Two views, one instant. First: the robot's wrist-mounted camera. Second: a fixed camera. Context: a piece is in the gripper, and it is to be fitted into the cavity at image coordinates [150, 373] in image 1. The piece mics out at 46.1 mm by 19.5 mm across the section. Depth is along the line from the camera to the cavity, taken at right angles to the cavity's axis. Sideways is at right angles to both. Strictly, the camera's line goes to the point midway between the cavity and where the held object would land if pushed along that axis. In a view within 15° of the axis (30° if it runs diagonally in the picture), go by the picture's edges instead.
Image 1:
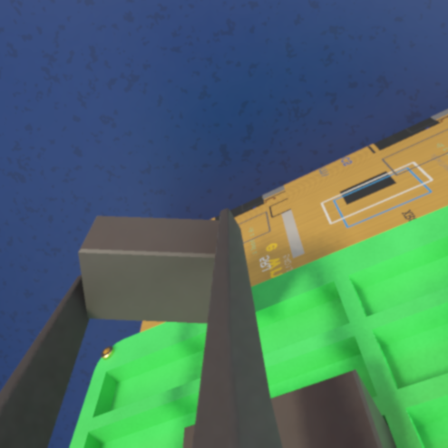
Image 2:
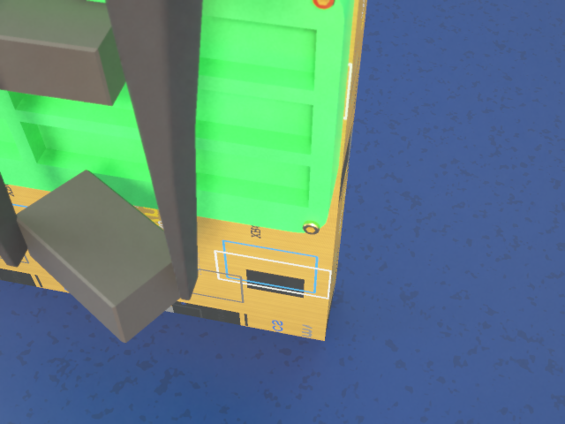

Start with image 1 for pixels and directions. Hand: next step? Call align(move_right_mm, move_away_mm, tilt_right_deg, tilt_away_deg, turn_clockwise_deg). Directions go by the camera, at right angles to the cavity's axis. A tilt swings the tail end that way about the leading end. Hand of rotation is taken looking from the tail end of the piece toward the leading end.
align(-18.9, 15.7, -23, 19, -1)
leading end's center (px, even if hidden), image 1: (164, 301)
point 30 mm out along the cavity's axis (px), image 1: (105, 319)
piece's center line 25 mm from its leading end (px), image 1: (162, 239)
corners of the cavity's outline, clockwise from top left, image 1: (106, 371), (206, 331), (204, 376), (92, 417)
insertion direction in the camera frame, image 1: [0.49, 0.80, 0.35]
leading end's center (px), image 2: (140, 227)
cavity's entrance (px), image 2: (239, 176)
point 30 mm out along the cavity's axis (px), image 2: (216, 247)
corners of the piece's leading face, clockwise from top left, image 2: (89, 170), (187, 248), (191, 284), (99, 208)
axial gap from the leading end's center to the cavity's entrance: 29 mm
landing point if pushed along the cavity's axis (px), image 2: (169, 160)
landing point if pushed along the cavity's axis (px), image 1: (206, 358)
